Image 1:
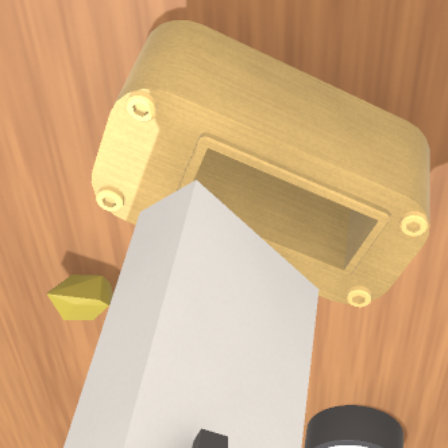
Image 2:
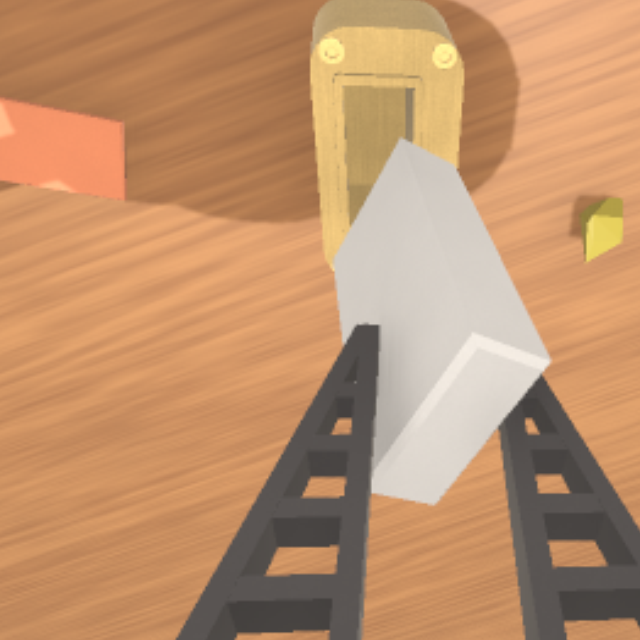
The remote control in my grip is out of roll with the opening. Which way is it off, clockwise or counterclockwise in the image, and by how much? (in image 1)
Clockwise, by 28°.

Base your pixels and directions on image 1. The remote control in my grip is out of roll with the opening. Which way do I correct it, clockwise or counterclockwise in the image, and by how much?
Counterclockwise, by 28°.

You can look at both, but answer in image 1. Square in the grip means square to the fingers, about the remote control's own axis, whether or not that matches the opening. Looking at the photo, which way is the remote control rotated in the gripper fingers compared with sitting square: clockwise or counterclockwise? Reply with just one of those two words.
clockwise

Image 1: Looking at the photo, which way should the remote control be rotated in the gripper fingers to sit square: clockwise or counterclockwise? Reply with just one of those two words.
counterclockwise

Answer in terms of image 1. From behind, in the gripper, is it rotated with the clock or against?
with

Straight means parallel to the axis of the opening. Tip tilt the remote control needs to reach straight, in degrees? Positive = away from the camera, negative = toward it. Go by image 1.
+4°

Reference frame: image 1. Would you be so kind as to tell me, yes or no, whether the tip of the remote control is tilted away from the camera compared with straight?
No

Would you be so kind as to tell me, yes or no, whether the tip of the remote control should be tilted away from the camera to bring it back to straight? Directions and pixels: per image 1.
Yes

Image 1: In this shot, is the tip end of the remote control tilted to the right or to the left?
It's tilted to the left.

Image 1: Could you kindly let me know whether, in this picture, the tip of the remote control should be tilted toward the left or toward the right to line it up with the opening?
The tip should be tilted toward the right.

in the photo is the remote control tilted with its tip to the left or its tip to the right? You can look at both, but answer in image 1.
left

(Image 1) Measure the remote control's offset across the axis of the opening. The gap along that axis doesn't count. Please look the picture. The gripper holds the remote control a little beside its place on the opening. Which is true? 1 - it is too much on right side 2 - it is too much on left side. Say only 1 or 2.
2
